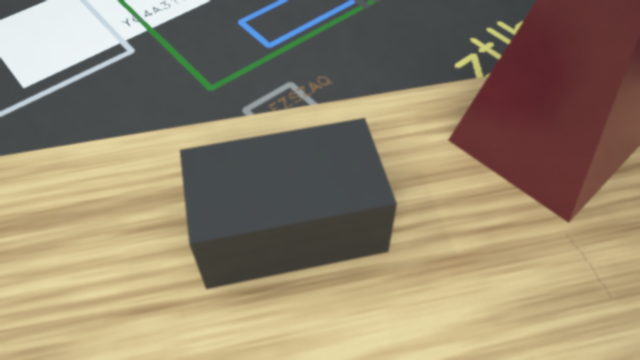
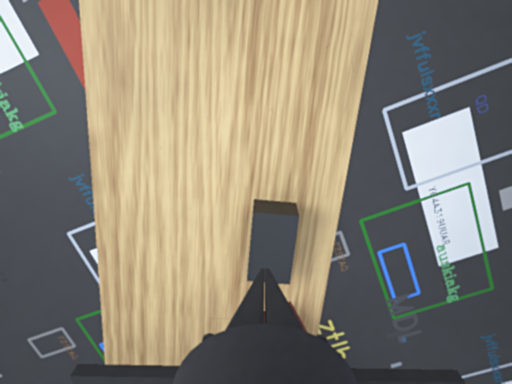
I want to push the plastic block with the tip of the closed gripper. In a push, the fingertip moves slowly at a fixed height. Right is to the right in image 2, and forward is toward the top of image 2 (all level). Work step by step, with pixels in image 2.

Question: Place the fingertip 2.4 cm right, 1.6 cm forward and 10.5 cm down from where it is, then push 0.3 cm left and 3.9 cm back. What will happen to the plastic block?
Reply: Center of mass: (271, 241)
Path: (296, 182) to (290, 228)
Looking along the push, its line passes 1.4 cm left of the center of mass.
Pushing on the left turns it clockwise.
Answer: It slides, and turns clockwise by about 15° (seen from above).
